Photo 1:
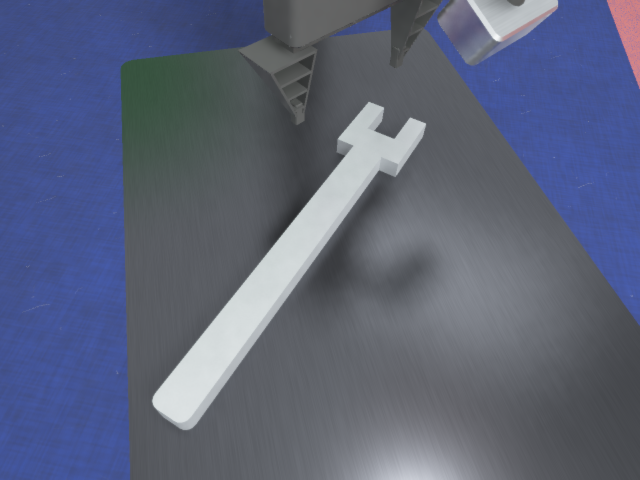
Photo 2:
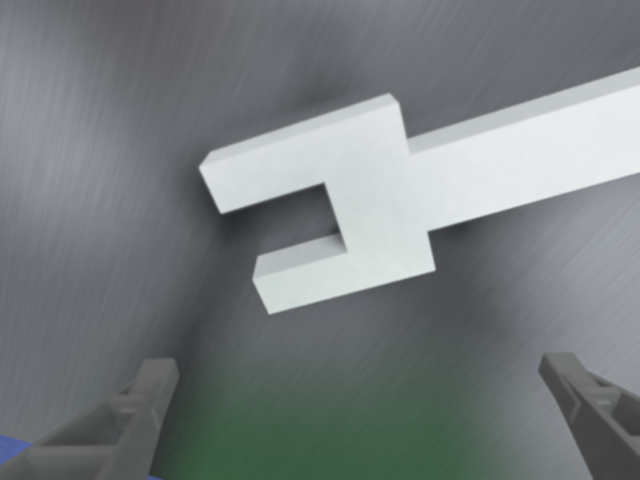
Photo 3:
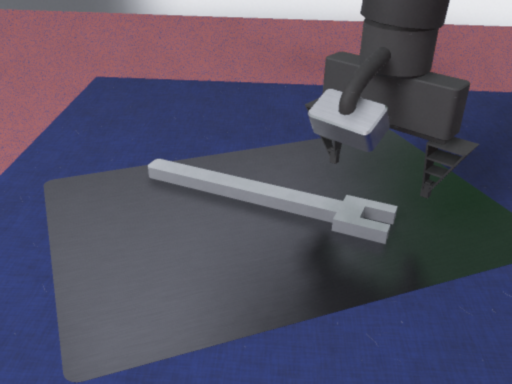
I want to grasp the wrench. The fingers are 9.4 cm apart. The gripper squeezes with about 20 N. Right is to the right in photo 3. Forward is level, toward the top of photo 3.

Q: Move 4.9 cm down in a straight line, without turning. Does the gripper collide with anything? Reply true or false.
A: true
